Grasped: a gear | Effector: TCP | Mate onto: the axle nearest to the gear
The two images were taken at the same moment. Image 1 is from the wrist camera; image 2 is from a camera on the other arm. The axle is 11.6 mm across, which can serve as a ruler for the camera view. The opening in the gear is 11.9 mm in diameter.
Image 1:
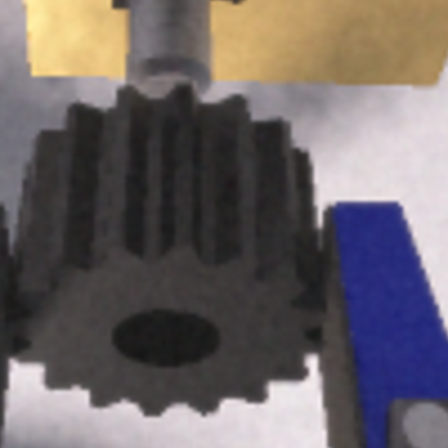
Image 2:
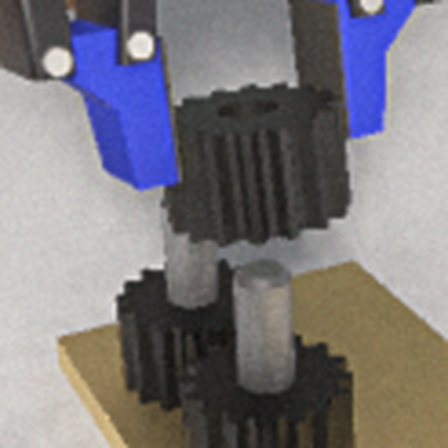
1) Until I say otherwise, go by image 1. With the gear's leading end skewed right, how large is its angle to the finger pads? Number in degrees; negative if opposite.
1.2
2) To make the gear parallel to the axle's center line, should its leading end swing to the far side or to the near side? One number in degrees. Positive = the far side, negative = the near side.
-7.7
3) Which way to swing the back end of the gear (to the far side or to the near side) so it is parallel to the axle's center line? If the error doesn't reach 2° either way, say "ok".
Far side
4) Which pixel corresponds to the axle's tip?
(169, 91)
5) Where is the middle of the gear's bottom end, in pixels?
(169, 178)
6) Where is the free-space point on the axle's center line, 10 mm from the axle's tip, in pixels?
(169, 159)
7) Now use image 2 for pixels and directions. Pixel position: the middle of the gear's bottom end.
(260, 212)
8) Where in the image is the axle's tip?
(262, 269)
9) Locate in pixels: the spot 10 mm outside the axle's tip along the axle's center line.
(260, 223)
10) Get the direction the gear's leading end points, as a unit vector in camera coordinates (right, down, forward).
[0.11, 0.94, 0.33]
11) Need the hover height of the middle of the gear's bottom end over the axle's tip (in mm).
12.4 mm
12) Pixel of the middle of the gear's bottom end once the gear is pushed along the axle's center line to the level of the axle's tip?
(262, 269)
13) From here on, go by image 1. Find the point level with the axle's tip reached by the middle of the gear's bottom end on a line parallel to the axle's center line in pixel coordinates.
(169, 91)
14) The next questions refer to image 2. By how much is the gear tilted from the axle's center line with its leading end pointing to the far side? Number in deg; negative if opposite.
-6.5
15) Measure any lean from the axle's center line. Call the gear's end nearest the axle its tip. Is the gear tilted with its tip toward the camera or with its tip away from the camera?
It's tilted 6.5° with its tip toward the camera.
